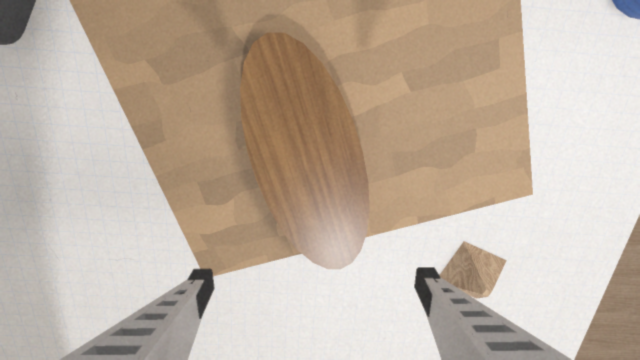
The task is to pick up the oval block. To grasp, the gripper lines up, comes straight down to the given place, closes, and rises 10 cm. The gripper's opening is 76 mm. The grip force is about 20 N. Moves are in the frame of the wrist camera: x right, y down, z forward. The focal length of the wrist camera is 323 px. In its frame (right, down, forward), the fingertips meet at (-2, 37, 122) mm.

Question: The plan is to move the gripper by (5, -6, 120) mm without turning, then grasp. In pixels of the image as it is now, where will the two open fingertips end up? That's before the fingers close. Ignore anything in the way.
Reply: (273, 221) and (374, 221)

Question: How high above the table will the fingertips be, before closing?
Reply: 8 mm

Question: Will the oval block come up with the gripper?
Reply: Yes.
